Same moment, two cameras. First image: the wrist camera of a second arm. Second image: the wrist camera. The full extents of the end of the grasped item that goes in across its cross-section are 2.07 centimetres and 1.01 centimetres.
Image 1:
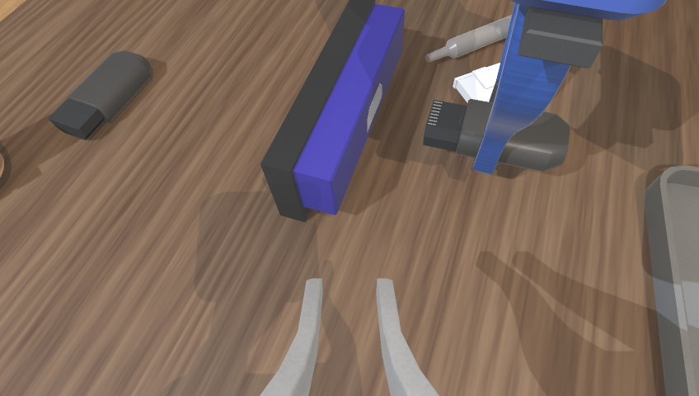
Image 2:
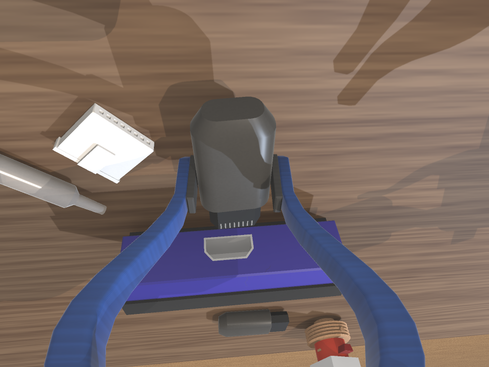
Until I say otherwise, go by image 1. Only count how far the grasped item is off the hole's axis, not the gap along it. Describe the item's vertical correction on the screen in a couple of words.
Move it up
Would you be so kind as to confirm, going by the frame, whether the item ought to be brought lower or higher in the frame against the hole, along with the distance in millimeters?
Higher, 1.2 mm
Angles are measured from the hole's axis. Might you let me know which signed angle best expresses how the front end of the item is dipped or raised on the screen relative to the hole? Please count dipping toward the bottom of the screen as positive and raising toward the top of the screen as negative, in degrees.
+2°
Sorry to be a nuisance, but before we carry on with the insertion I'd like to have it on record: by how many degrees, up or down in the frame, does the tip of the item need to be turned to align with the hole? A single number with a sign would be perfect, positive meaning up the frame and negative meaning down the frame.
+2°
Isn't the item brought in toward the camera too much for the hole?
Yes
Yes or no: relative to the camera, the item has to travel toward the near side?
No
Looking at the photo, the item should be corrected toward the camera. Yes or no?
No
